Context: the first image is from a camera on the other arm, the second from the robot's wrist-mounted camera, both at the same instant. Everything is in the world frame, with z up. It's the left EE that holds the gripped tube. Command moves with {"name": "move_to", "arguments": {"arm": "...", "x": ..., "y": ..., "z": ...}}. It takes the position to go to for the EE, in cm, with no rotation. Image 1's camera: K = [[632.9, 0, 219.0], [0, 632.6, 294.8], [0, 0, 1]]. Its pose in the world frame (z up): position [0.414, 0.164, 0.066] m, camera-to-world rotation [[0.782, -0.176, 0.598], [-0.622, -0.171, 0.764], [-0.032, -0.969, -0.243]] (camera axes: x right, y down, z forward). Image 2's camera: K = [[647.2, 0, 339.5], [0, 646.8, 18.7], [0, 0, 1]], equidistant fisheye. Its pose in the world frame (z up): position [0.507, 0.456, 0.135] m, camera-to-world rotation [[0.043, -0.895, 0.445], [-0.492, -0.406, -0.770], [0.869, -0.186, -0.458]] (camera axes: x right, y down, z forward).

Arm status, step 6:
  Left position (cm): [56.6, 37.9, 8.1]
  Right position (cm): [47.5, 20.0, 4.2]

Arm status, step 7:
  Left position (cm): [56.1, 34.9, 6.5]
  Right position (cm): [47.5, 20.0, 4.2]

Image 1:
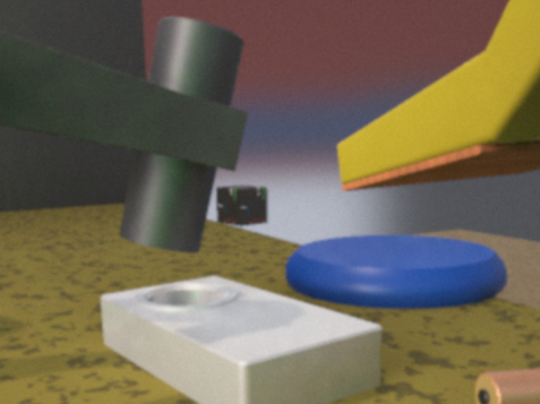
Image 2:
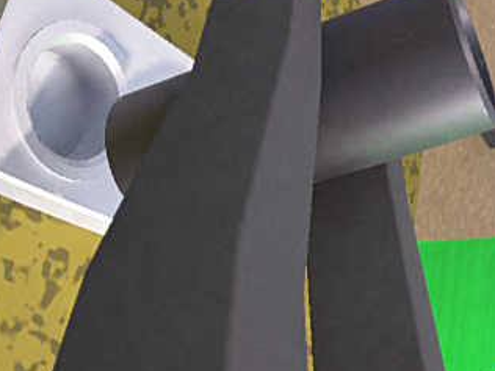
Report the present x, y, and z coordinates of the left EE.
[56.1, 34.9, 6.5]
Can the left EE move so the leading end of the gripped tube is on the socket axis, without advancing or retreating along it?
{"name": "move_to", "arguments": {"arm": "left", "x": 57.5, "y": 35.4, "z": 6.5}}
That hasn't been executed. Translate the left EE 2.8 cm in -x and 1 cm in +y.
{"name": "move_to", "arguments": {"arm": "left", "x": 53.3, "y": 35.9, "z": 6.5}}
